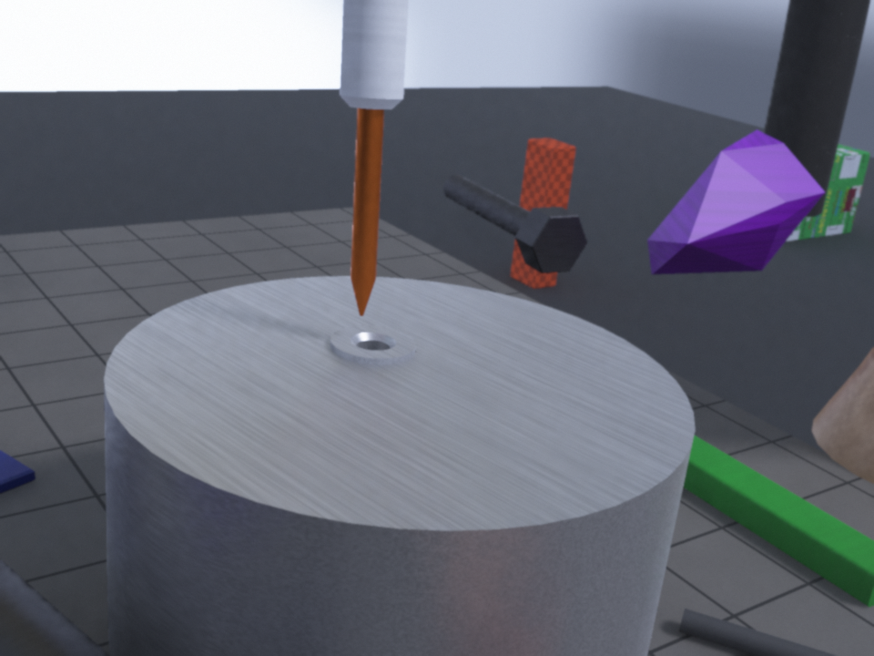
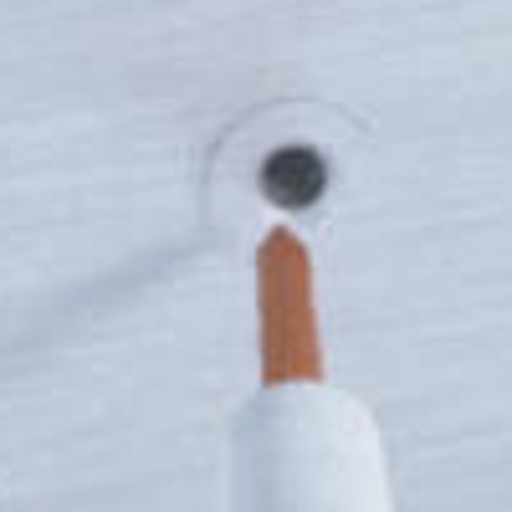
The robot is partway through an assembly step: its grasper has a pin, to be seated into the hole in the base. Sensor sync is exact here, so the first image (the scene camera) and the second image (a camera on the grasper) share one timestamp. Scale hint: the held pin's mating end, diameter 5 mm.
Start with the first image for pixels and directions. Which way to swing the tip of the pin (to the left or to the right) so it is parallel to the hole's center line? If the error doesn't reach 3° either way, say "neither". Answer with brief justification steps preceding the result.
Tip at [361, 315]
50 mm back along its center line: [373, 51]
If it were straight, that would be at [382, 54]
The difference has a component of 9.1 px to the left
At about 5.54 px/mm, that's 9.1 / 5.54 = 1.6 mm
Its tail end leans asin(1.6 / 50) = 2° that way, so its tip points to the right
Final answer: neither

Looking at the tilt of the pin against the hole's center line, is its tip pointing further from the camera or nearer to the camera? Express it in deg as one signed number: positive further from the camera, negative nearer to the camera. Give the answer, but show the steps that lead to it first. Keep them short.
If it were straight, the pin would be seen about 69° from end-on
It's seen about 76° from end-on
Its tail end leans 76 - 69 = 7° further from the camera, so its tip points nearer to the camera
Final answer: -7

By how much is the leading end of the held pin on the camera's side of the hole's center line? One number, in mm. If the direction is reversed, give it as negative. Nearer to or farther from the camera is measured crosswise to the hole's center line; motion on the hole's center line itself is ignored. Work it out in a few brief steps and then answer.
The first image: tip at [361, 315], hole at [373, 341]
The second image: tip at [279, 225], hole at [295, 184]
Let g be the gap along the axis, d the offset away from the first image's camera, and s the offset to the right in the first image
s ≈ -2.7 mm
In the first image it looks 4.8 mm out along the axis: 0.92 g + 0.38 d = 4.8
In the second image it looks 3.0 mm out along the axis: 0.45 g - 0.74 d - 0.5 s = 3.0
Solving: g = 4.9 mm, d = 0.8 mm
Final answer: -0.8

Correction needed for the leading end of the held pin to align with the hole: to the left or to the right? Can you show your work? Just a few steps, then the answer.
Tip at [361, 315], hole at [373, 341]
Gap along the axis ≈ 4.9 mm
Pushed straight in, it lands at [359, 338]
Its miss has a component of 13.9 px to the left
Scale that way ≈ 5.08 px/mm
Offset = 13.9 / 5.08 = 2.7 mm
Final answer: Right
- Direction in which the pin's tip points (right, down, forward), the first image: [-0.06, 0.97, 0.25]
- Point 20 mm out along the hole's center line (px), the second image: [331, 282]
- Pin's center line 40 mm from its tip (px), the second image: [298, 439]
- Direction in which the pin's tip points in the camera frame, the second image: [0.00, -0.38, 0.93]
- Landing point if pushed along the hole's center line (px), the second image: [271, 202]
